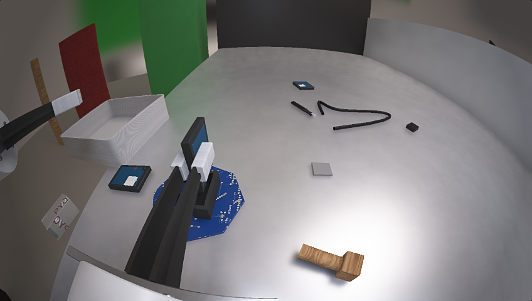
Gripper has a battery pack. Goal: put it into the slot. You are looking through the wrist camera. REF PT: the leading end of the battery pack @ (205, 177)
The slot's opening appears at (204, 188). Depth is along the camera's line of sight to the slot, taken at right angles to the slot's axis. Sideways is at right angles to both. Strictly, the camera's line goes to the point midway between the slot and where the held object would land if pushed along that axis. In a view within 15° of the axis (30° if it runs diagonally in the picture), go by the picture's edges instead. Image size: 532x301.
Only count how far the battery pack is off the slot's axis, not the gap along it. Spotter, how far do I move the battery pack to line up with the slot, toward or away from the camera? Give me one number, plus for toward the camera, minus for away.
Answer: +6.5 mm
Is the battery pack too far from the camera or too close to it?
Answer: Too far from the camera, by 6.5 mm.
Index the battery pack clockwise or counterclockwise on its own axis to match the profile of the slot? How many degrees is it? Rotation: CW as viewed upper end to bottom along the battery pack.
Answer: 1.2° clockwise
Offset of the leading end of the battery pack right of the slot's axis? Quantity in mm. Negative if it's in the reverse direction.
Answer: 3.2
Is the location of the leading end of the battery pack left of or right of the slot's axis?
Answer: right
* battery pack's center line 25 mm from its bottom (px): (199, 154)
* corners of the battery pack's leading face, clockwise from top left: (207, 164), (211, 164), (203, 192), (198, 191)
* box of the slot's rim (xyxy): [194, 172, 213, 205]
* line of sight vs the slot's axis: 44.1°
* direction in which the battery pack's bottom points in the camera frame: [-0.01, 0.80, 0.60]
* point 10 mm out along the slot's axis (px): (202, 180)
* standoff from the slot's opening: 6.3 mm
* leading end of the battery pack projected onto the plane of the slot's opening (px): (206, 182)
